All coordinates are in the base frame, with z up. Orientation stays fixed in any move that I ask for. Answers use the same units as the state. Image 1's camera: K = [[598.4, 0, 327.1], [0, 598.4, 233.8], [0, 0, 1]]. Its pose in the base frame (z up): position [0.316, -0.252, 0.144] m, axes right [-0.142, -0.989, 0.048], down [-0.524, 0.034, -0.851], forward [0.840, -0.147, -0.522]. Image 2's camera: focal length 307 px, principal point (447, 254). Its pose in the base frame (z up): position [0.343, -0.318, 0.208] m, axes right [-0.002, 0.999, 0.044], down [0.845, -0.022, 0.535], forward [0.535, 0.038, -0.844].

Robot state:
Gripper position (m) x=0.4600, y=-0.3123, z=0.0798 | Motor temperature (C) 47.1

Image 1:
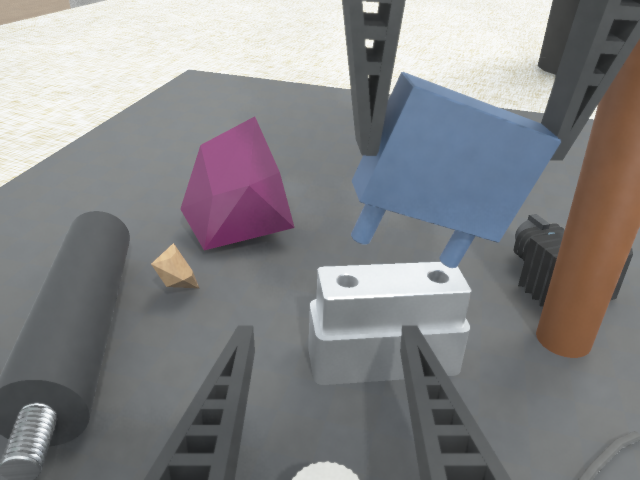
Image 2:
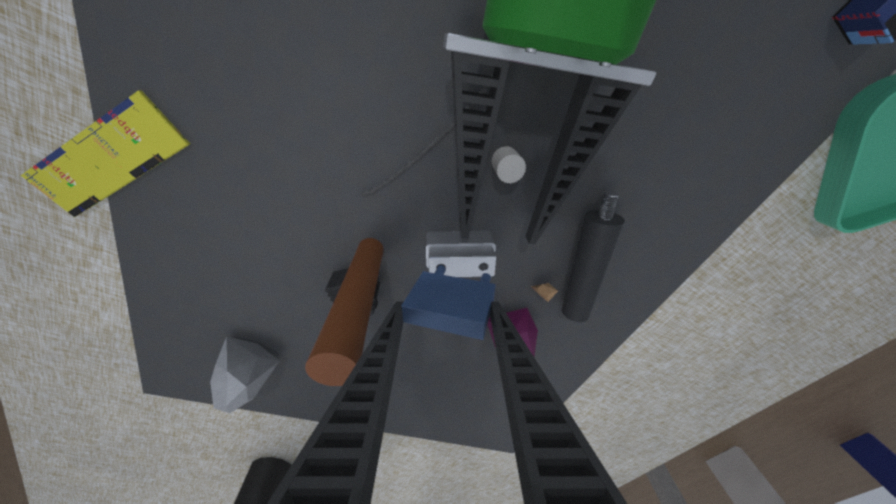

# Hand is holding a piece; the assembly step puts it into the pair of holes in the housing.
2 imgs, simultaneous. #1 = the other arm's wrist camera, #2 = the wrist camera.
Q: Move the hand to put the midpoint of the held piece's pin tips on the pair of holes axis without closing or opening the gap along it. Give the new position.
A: x=0.4660, y=-0.3119, z=0.0798
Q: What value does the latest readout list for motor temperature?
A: 47.1 C
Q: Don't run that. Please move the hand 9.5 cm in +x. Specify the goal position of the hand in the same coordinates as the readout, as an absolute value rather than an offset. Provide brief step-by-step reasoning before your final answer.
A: Now at x=0.4600, y=-0.3123, z=0.0798
Move by x=0.0950, y=0.0000, z=0.0000
x: 0.4600 + 0.0950 = 0.5550
y: -0.3123 + 0.0000 = -0.3123
z: 0.0798 + 0.0000 = 0.0798
Final answer: x=0.5550, y=-0.3123, z=0.0798
